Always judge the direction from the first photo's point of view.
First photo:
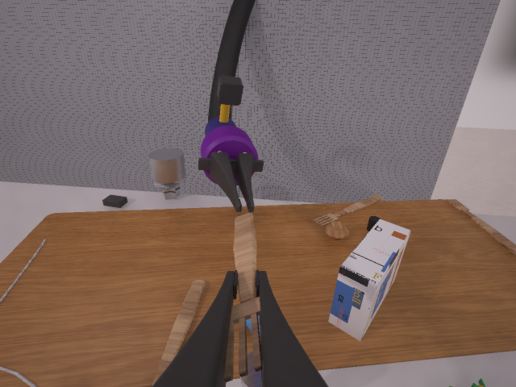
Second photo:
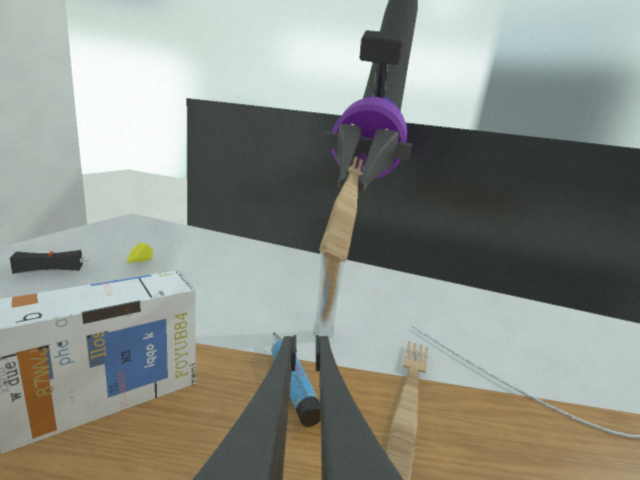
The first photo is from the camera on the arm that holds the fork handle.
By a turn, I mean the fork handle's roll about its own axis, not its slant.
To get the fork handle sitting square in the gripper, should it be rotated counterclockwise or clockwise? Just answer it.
Clockwise
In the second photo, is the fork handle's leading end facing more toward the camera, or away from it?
Toward
